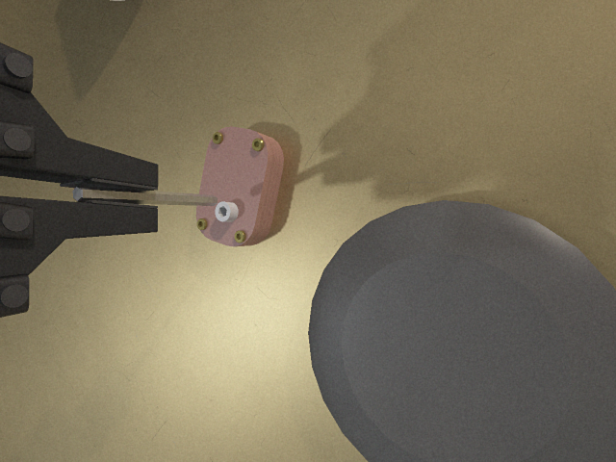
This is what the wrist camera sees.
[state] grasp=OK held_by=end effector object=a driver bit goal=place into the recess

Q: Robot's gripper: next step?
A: Swing the driver bit's tail end 5° further from the camera, pivoting on its tip. Turn it 15° clockwise, as seen from its tail end. Move the driver bit 4 mm toward the bottom of the picture and 2 mm further from the camera. Then slide it straight in.
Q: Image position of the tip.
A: (214, 200)
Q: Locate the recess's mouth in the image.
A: (222, 211)
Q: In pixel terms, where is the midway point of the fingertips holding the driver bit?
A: (140, 199)
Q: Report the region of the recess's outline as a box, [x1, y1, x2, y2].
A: [218, 206, 226, 217]
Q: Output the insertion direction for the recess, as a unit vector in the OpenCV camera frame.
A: [0.48, 0.00, 0.88]
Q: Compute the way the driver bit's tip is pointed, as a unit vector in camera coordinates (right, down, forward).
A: [0.41, -0.04, 0.91]
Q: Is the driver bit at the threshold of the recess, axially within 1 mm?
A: no
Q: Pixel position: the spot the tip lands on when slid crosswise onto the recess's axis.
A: (208, 210)
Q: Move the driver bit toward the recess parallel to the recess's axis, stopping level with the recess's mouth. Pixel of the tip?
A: (227, 201)
